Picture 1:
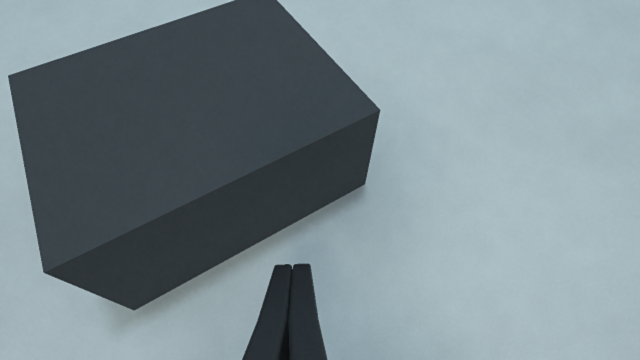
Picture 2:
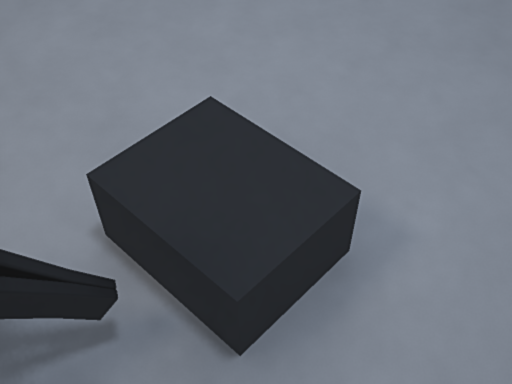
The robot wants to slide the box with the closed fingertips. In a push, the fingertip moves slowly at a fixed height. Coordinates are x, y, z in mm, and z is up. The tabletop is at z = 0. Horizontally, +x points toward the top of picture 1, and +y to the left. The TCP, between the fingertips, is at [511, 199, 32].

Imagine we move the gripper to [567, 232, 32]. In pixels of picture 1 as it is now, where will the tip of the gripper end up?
[219, 152]

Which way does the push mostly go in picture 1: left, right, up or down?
up

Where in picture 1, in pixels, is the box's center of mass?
[206, 136]

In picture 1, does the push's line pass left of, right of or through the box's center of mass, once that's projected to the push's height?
Through it

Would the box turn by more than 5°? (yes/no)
no
